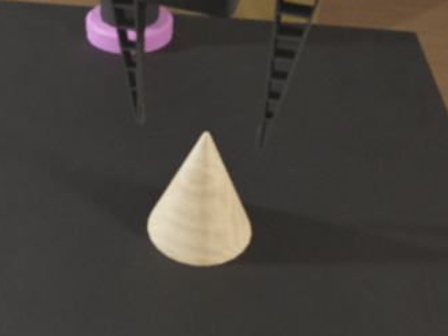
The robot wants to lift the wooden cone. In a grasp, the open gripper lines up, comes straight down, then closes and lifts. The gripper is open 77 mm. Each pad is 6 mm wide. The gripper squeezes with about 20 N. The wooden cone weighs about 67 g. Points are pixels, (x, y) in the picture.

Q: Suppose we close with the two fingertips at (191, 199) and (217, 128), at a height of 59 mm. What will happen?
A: It's held firmly, and lifts cleanly.
